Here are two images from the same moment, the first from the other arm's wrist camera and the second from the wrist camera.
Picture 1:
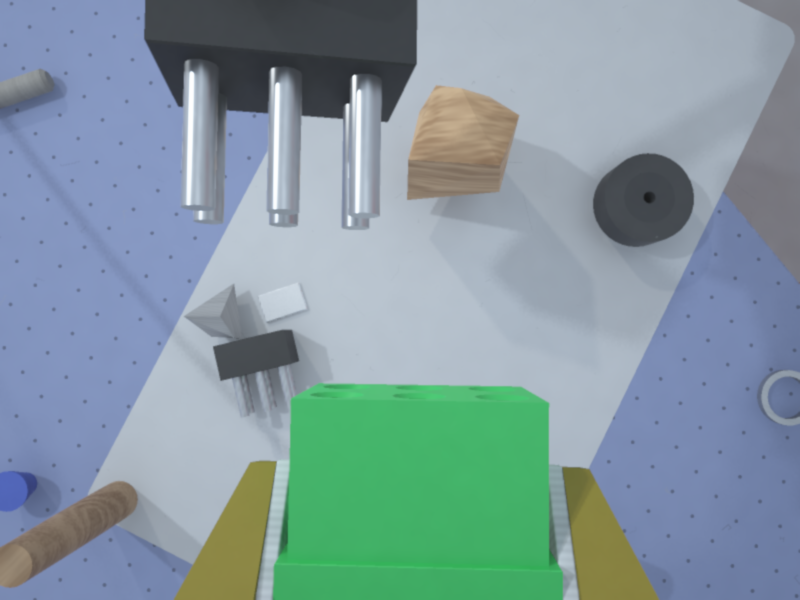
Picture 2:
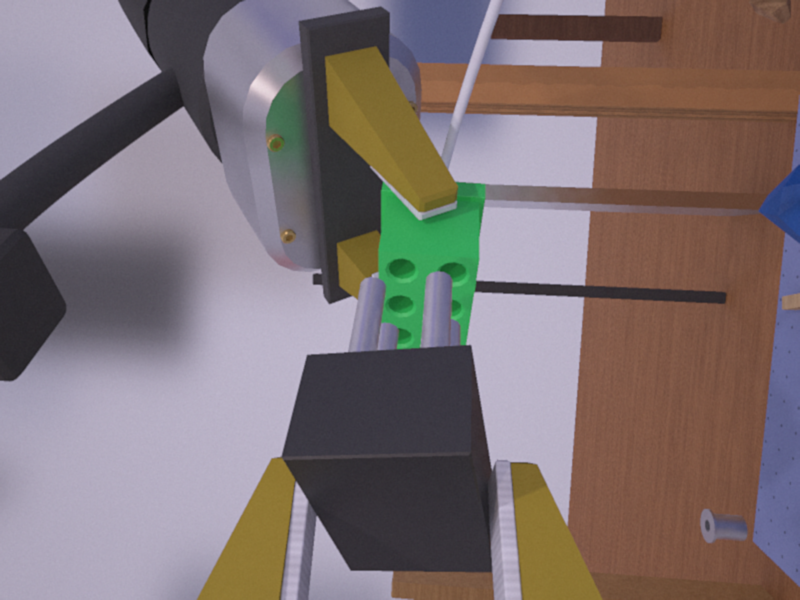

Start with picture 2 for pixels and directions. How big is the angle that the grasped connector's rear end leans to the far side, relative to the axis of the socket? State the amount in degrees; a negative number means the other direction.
0

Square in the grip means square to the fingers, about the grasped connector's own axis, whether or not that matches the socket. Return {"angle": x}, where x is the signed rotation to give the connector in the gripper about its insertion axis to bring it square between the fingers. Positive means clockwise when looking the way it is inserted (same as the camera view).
{"angle": 11}

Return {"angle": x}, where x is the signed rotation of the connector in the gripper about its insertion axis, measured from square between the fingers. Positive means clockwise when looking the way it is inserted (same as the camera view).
{"angle": -11}

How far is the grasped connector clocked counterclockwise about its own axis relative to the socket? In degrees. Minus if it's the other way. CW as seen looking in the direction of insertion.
12

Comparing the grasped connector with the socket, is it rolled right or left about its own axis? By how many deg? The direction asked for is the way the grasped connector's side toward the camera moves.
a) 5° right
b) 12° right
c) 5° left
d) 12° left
d

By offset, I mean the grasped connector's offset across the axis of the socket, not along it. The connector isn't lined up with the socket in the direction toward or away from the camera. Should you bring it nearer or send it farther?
Farther

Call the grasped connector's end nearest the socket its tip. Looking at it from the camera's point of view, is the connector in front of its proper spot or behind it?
front

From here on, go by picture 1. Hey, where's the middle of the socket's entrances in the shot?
(419, 391)

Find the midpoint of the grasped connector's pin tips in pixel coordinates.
(283, 218)

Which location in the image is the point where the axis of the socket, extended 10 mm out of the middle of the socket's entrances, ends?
(419, 327)

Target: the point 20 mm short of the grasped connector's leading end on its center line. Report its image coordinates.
(285, 93)

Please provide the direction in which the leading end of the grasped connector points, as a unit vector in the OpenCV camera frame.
[-0.01, 1.00, -0.04]

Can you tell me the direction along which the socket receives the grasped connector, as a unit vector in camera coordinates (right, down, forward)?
[-0.01, 1.00, -0.05]

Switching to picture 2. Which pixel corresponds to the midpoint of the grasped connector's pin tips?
(417, 329)

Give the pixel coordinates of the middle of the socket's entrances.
(424, 308)

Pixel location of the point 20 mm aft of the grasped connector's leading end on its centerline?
(409, 415)

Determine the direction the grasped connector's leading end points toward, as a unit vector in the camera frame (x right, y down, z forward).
[0.09, -0.71, 0.70]

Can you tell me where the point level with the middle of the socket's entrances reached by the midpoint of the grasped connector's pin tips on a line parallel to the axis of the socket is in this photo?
(424, 240)

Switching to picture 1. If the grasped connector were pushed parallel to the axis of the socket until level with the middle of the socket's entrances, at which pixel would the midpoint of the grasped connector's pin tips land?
(279, 390)
